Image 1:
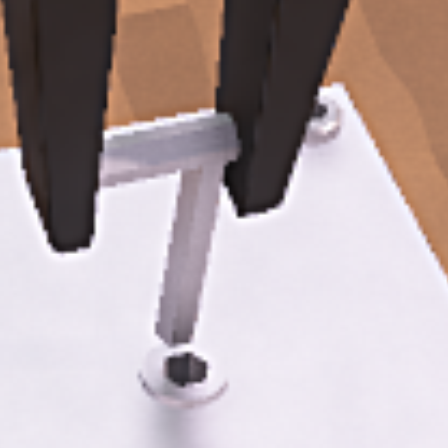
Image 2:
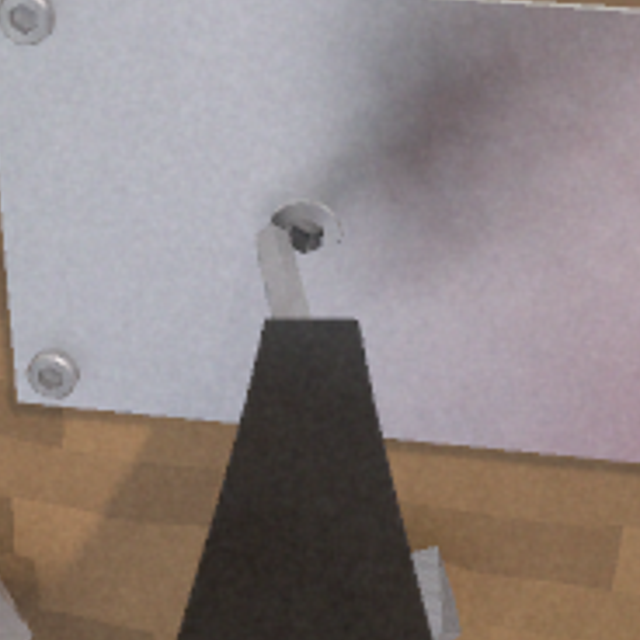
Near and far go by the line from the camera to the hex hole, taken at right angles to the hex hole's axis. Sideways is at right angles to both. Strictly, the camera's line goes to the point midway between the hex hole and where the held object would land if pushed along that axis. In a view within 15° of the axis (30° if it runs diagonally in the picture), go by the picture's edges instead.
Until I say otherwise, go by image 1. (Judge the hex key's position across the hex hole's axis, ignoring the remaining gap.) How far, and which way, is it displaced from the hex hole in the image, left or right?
1 mm left
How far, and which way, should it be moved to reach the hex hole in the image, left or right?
1 mm right
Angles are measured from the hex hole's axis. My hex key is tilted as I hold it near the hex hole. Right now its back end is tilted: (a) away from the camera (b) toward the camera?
b
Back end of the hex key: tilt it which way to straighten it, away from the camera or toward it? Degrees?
Away from the camera, 17°
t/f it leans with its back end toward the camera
true
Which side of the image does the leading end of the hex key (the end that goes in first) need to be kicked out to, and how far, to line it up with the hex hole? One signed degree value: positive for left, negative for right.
-4°
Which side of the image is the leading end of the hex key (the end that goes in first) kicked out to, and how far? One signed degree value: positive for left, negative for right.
4°
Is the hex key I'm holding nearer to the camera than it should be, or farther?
It's farther than it should be.
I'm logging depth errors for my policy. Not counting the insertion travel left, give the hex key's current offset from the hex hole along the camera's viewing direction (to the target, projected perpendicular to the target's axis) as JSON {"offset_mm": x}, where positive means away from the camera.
{"offset_mm": 3}
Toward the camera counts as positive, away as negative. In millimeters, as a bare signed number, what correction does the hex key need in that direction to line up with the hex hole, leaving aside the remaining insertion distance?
3
